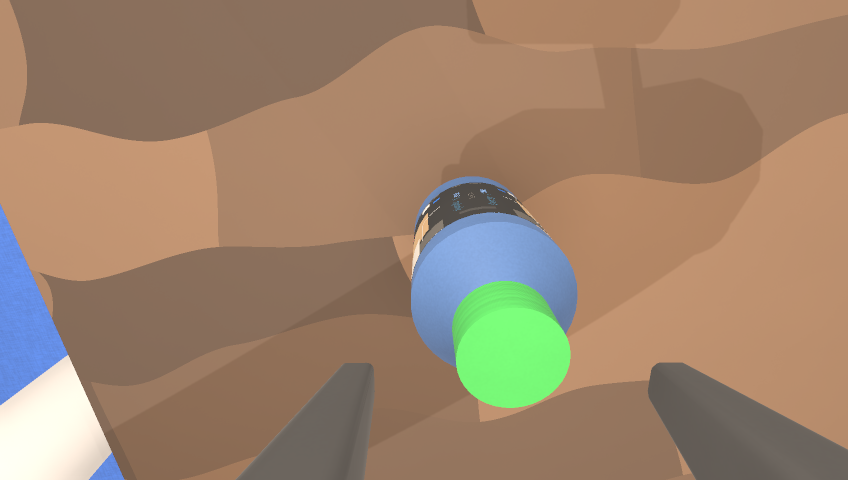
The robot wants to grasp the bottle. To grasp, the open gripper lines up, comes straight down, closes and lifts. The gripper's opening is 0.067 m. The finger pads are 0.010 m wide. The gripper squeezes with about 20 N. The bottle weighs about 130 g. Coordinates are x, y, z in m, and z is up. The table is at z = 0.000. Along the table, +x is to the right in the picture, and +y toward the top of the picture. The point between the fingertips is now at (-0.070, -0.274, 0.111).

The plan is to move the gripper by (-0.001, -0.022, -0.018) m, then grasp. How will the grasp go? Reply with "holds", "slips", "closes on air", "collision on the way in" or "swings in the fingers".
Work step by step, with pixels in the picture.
Open fingertips: (380, 408) and (607, 408)
Their height above the table: 0.093 m
Way in: clear.
Between the pads: nothing. They close 0.008 m to the side of it.
Answer: closes on air

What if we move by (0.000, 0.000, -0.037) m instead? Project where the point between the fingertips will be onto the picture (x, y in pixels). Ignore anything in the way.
(491, 311)

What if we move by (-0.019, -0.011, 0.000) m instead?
(433, 418)
